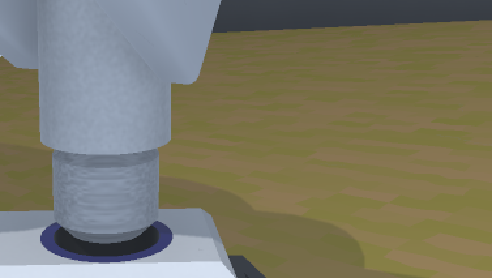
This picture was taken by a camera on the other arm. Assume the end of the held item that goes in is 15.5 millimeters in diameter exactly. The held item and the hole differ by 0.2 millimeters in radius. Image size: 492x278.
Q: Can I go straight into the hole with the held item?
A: Yes. It's lined up and straight, so slide it straight in.

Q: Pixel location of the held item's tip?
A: [106, 229]

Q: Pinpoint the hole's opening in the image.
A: [106, 235]

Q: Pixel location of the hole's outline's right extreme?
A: [159, 234]

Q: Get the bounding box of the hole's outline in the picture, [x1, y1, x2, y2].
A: [53, 216, 159, 256]

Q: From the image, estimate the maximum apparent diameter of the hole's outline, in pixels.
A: 106 px

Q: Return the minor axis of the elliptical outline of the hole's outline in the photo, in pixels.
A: 40 px

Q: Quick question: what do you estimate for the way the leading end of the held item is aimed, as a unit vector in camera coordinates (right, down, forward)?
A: [0.00, 0.98, 0.19]

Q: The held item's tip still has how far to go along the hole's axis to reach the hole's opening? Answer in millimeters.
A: 1 mm

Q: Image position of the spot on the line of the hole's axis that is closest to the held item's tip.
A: [106, 228]

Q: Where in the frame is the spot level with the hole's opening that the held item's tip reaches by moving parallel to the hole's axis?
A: [106, 235]

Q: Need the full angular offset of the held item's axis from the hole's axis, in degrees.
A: 0°
